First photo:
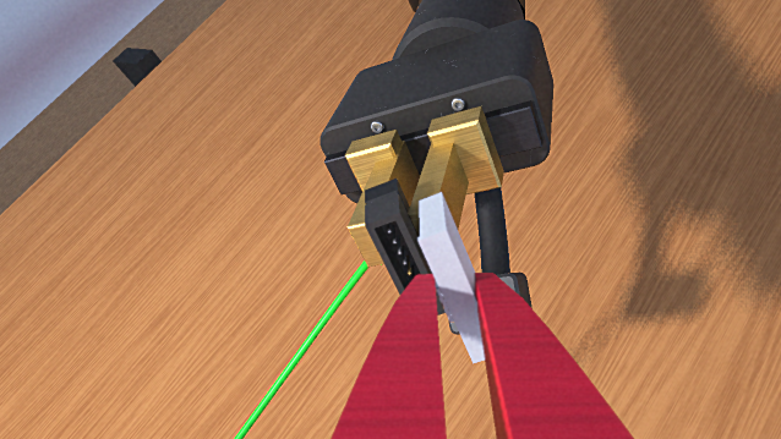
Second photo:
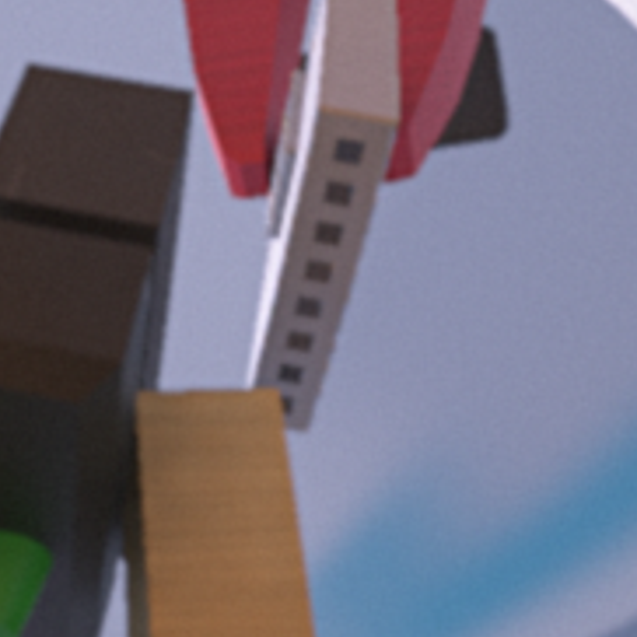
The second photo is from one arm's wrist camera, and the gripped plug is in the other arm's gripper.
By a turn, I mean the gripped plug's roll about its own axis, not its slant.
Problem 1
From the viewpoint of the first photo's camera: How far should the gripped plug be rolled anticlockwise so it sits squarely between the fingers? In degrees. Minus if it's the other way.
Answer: -21
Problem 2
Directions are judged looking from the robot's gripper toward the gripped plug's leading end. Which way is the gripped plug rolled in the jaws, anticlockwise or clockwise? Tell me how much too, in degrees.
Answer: anticlockwise, 21°
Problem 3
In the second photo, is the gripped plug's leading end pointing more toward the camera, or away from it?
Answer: toward
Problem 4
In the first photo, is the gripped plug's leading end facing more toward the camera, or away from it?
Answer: away
